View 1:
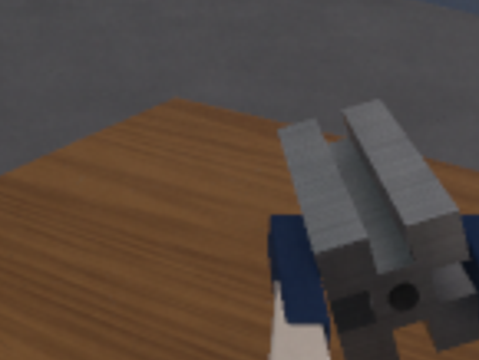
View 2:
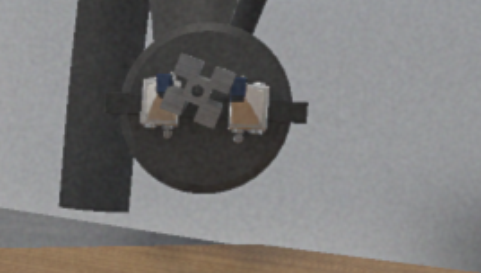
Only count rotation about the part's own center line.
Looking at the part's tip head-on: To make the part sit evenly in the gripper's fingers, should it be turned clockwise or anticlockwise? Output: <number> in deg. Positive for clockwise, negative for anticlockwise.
-18
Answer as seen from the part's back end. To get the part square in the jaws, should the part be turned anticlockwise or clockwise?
clockwise
